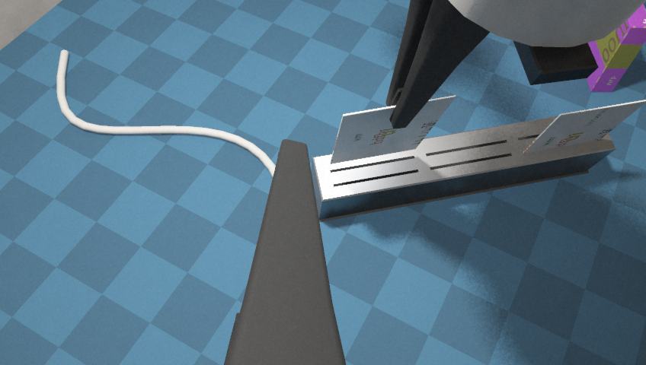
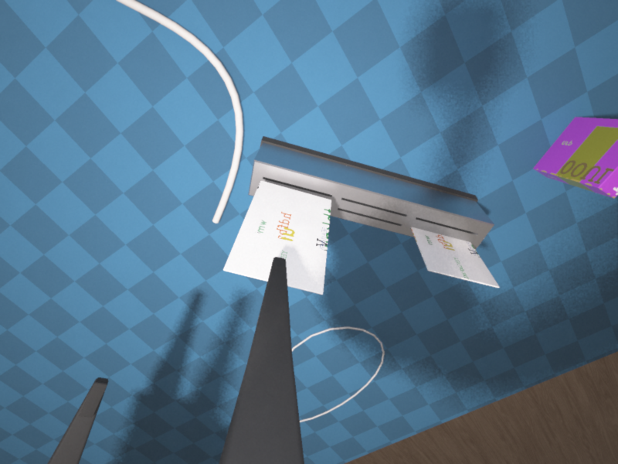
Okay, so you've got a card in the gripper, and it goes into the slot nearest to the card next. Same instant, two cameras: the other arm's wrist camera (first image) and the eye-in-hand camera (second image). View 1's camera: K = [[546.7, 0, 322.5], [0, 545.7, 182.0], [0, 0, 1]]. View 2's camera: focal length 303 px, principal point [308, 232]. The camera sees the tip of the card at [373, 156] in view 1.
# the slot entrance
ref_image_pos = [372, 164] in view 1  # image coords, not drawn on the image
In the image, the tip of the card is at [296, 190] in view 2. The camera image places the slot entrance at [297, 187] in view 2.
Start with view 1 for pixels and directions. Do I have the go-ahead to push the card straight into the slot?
Not yet. Swing the card's tail end 3° left and 7° away from the camera, pivoting on its tip. Shift the card 1.5 mm right and 0.9 mm towards the camera. Then push it straight in.
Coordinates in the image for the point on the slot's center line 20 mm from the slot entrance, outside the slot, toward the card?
[377, 151]
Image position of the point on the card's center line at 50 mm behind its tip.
[386, 130]
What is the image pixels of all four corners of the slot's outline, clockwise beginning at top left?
[330, 169], [413, 155], [414, 158], [331, 172]
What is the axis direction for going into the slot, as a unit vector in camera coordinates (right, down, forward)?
[-0.06, 0.36, 0.93]
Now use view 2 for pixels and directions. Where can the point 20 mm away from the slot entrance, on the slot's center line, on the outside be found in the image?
[295, 199]
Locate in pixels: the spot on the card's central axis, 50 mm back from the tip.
[285, 236]
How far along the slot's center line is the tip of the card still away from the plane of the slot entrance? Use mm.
9.4 mm
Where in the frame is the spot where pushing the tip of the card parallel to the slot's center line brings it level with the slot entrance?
[297, 185]
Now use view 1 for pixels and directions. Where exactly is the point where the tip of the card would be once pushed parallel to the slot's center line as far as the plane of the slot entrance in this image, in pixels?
[370, 162]
